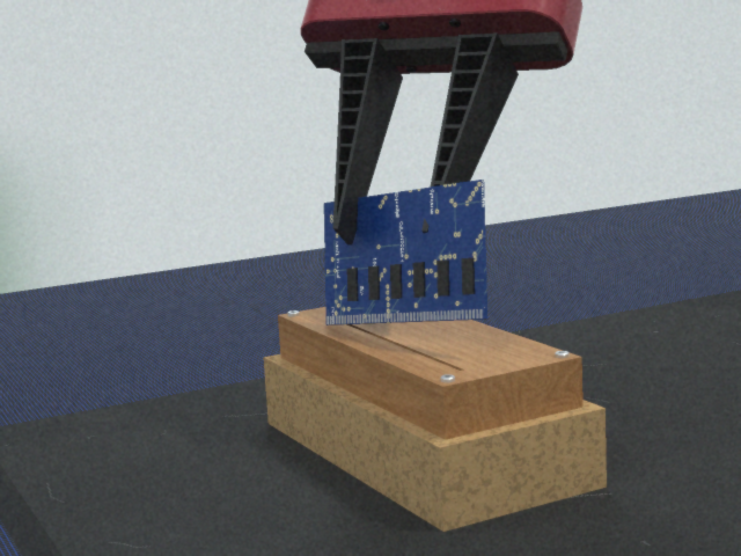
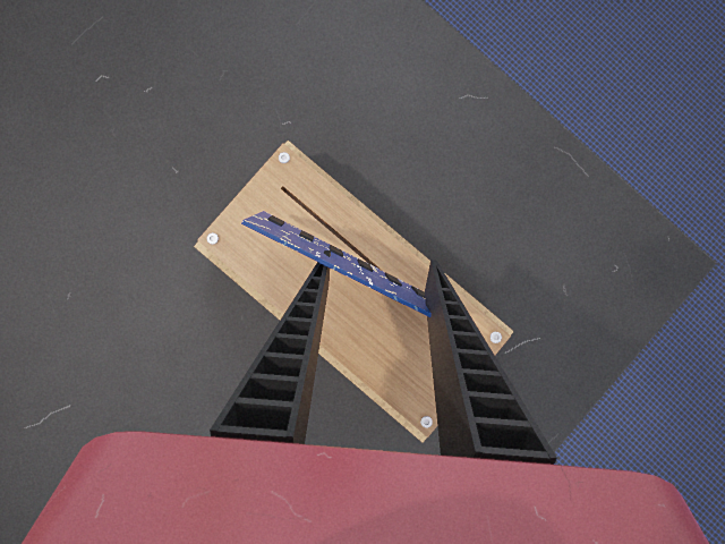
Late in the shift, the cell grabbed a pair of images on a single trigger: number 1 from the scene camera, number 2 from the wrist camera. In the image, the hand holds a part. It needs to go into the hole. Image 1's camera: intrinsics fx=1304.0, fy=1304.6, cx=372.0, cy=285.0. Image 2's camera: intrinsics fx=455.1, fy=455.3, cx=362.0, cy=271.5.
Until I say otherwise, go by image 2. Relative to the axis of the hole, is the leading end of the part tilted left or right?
Left
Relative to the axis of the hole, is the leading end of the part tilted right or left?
Left
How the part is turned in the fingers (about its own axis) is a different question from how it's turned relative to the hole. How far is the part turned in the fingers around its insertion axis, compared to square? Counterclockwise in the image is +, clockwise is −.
-23°
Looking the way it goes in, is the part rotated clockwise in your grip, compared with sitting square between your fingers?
Yes
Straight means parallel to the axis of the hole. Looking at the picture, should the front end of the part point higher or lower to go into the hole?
lower
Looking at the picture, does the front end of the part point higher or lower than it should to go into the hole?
higher
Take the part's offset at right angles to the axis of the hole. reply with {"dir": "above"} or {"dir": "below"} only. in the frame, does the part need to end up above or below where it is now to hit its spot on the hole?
{"dir": "above"}
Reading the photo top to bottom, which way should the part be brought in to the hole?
Toward the top
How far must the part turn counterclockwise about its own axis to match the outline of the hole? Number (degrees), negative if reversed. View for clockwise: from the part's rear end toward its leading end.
-14
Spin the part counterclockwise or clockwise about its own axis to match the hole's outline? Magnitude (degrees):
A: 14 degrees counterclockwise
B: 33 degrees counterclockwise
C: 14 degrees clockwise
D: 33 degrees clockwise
C
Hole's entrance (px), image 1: (399,344)
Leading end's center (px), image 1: (401,322)
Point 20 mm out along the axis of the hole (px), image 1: (396,297)
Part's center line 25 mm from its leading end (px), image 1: (400,262)
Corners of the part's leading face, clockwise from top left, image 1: (329,325), (480,319), (483,319), (332,325)
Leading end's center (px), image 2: (357,259)
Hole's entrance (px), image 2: (357,251)
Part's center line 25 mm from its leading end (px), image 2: (362,269)
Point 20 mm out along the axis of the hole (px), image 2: (357,246)
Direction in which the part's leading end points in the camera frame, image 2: [-0.08, -0.19, 0.98]
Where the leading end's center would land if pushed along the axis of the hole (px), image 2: (357,261)
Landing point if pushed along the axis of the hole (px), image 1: (402,341)
